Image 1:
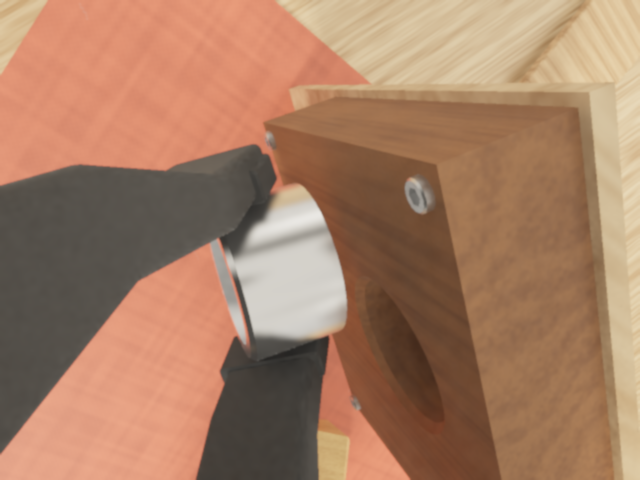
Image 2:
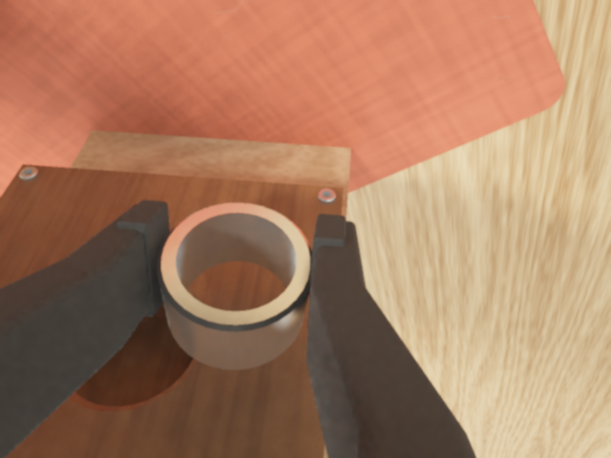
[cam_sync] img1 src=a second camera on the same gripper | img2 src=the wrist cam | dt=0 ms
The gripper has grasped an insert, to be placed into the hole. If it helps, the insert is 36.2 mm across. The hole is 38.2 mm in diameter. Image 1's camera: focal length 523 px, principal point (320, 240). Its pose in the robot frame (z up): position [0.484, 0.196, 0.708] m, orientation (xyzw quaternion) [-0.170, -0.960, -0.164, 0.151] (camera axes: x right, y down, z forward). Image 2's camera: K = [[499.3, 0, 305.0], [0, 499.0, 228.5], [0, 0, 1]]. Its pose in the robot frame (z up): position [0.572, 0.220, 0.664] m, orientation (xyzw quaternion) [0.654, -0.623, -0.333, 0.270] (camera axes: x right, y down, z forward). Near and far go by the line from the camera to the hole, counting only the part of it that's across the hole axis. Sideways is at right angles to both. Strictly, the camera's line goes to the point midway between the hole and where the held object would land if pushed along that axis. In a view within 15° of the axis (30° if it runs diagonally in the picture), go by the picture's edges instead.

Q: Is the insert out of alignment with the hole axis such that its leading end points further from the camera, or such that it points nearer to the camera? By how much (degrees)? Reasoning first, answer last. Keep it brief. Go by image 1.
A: If it were straight, the insert would be seen about 78° from end-on
It's seen about 75° from end-on
Its rear end leans 78 - 75 = 3° nearer to the camera, so its leading end points further from the camera
=> 3° further
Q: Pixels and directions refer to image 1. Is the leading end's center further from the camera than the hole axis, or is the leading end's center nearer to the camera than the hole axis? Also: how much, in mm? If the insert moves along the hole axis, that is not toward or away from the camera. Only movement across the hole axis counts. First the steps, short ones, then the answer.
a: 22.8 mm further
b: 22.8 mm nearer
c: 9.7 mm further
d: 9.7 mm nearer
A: Image 1: leading end at (313, 257), hole at (394, 353)
Image 2: leading end at (237, 304), hole at (129, 335)
Let g be the gap along the axis, d the offset away from image 1's camera, and s the offset downward in image 1
s ≈ -29.2 mm
In image 1 it looks 6.9 mm out along the axis: 0.96 g + 0.27 d + 0.03 s = 6.9
In image 2 it looks -7.1 mm out along the axis: 0.54 g + 0.82 d + 0.17 s = -7.1
Solving: g = 10.8 mm, d = -9.7 mm
=> d
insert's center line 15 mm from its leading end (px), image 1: (253, 276)
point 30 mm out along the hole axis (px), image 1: (285, 407)
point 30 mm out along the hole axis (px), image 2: (94, 273)
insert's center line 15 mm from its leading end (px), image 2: (237, 273)
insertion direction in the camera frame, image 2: [0.00, 0.64, 0.77]
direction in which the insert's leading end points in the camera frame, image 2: [-0.11, 0.62, 0.78]
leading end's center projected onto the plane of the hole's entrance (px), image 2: (241, 324)
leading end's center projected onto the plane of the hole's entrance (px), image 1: (354, 240)
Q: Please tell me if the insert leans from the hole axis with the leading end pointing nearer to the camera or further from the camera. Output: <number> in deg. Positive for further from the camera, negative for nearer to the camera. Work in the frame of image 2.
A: 4
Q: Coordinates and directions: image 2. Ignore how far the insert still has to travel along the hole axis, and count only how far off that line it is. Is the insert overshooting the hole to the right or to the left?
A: right
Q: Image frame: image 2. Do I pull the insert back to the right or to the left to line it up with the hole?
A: left
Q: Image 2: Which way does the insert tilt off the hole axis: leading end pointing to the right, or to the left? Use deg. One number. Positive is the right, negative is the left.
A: -5
